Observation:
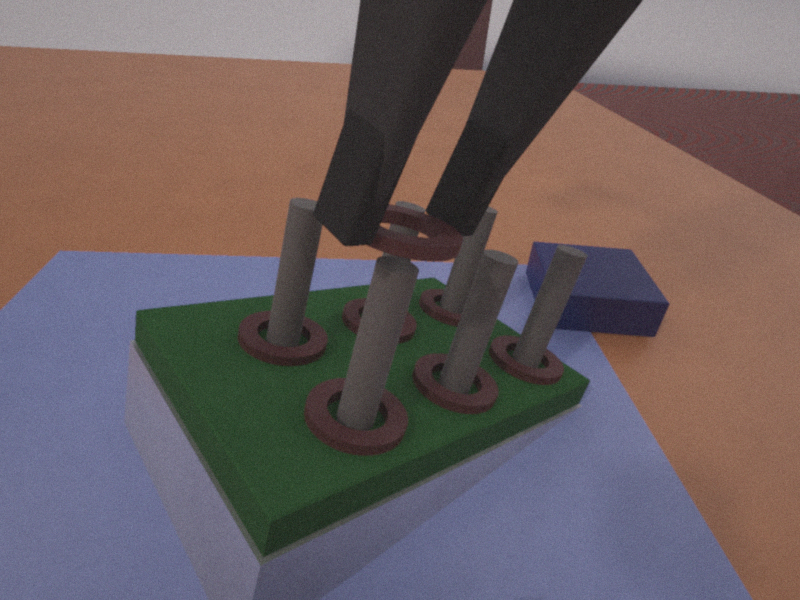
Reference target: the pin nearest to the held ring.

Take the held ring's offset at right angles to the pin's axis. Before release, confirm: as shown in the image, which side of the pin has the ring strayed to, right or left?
Left

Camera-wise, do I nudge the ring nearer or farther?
nearer
